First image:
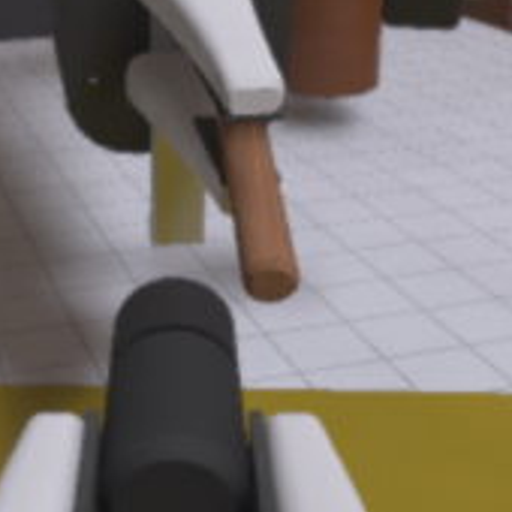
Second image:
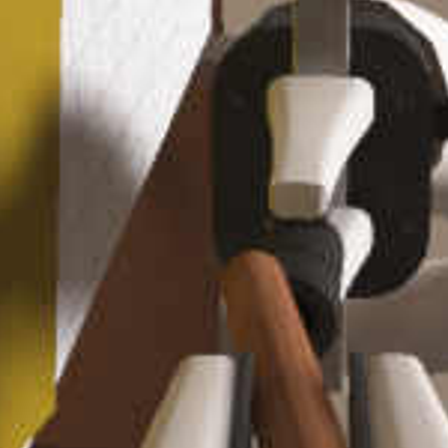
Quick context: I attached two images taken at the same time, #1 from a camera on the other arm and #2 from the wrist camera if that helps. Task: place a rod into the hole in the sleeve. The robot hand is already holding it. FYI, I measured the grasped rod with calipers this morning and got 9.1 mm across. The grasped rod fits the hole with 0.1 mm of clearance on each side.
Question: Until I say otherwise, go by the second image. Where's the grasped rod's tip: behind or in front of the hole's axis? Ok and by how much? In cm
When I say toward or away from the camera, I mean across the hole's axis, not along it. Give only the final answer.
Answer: in front, 1.38 cm
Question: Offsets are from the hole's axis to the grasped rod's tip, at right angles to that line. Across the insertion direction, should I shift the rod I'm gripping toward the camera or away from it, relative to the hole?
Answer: I should shift it away from the camera.
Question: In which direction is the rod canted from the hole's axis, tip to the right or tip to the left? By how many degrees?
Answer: left, 13°
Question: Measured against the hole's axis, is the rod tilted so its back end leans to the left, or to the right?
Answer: right
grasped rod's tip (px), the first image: (272, 285)
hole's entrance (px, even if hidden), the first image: (174, 331)
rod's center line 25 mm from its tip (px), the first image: (255, 196)
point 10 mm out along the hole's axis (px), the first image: (174, 299)
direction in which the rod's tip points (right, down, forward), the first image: [0.04, 0.51, -0.86]
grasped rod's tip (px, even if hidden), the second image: (251, 277)
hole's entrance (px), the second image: (287, 323)
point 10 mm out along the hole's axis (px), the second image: (282, 346)
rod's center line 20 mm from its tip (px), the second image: (268, 334)
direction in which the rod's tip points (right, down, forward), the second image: [-0.14, -0.20, 0.97]
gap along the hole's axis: 2.22 cm
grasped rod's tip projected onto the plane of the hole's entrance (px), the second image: (266, 234)
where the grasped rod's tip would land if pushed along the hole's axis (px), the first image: (285, 355)
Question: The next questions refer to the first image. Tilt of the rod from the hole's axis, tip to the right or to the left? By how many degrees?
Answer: right, 1°
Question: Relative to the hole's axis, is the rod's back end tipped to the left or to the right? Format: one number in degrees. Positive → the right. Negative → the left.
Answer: -1
